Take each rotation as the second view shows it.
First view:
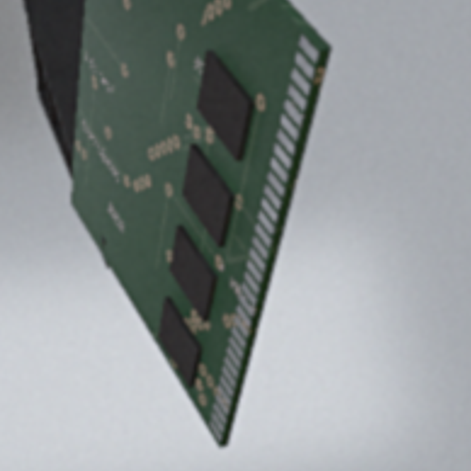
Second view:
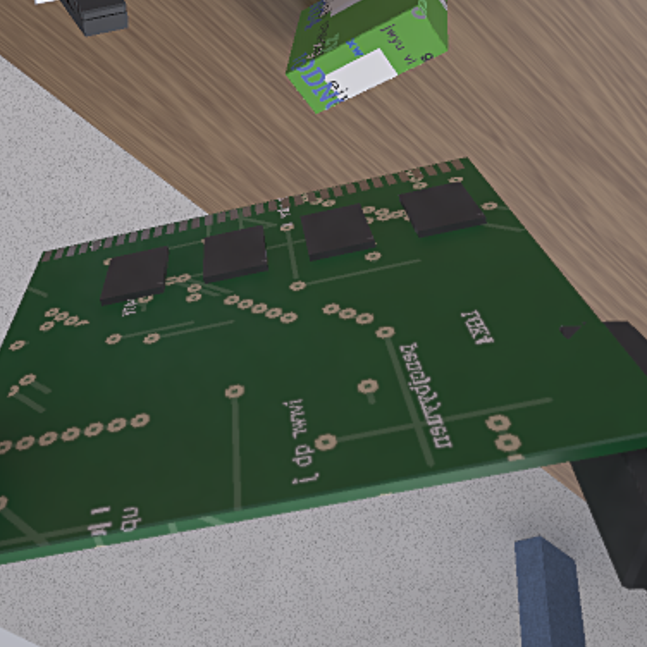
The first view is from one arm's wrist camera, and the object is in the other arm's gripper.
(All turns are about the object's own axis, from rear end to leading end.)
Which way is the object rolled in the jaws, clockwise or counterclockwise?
counterclockwise
